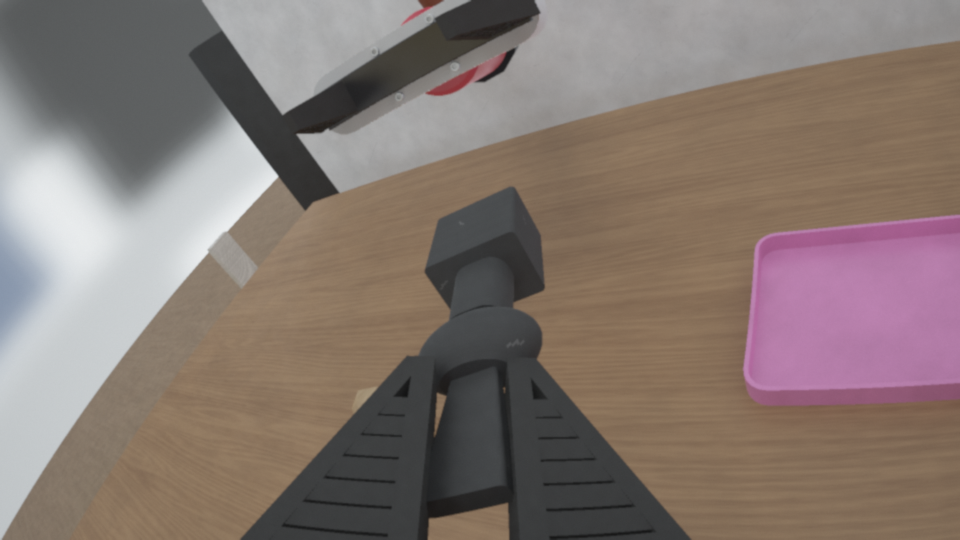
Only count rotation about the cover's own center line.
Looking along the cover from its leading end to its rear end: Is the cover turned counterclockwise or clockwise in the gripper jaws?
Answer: Clockwise
